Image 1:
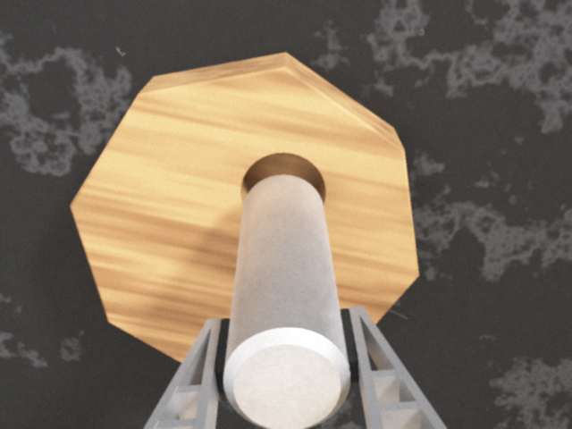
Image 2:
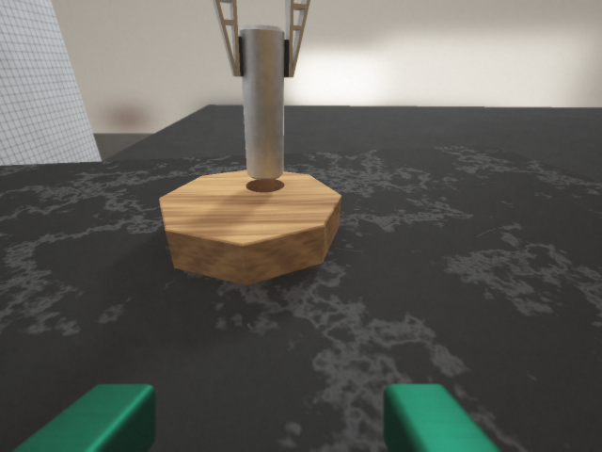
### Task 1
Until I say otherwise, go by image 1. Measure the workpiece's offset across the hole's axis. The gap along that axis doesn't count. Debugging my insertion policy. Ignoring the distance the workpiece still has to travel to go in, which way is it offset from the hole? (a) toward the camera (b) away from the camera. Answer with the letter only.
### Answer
b
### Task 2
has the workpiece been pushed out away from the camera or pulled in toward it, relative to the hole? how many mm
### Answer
pushed out away from the camera, 2.2 mm
